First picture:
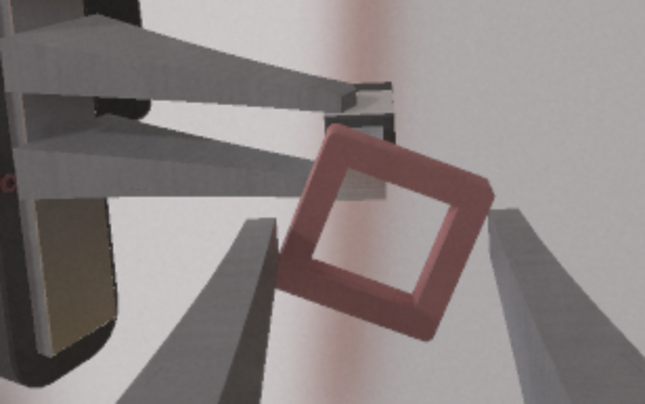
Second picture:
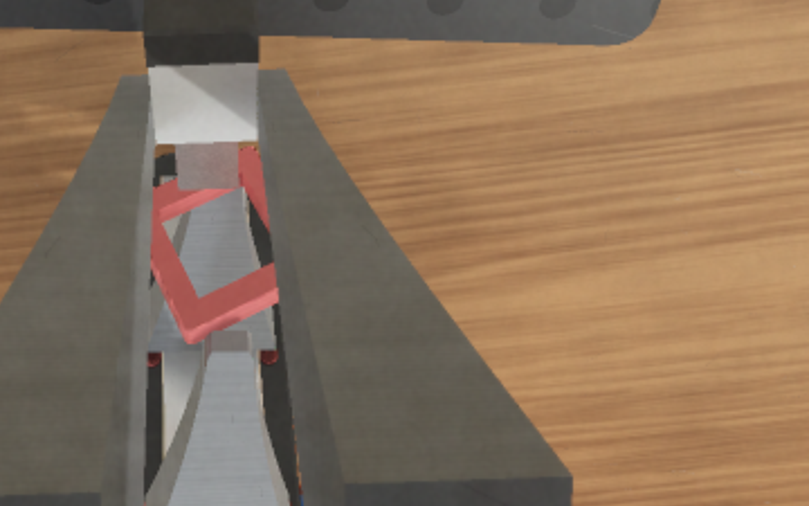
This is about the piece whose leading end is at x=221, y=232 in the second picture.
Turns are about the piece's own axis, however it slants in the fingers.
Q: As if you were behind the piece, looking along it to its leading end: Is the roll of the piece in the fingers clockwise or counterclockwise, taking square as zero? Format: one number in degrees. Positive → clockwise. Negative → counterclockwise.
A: 24
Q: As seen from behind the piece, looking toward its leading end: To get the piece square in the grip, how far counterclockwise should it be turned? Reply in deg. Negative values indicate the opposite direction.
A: 24
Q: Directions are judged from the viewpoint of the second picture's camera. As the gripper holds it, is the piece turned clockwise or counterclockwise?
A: Counterclockwise
